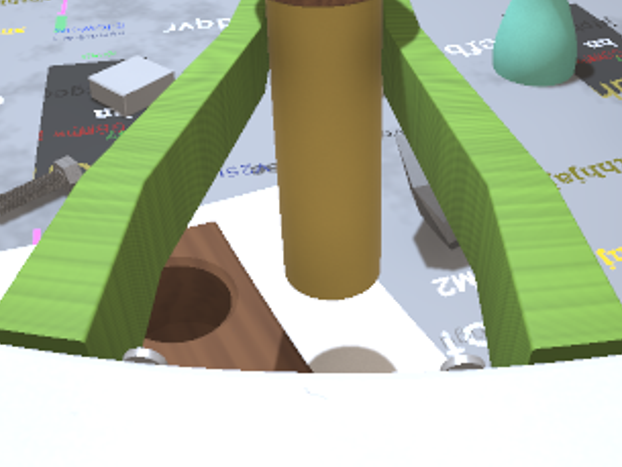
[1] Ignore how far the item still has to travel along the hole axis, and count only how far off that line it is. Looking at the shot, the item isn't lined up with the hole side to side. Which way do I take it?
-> Left

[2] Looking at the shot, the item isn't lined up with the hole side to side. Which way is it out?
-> Right

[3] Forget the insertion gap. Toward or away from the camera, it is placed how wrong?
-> Too far away from the camera

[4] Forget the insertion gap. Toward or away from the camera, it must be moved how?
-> Toward the camera
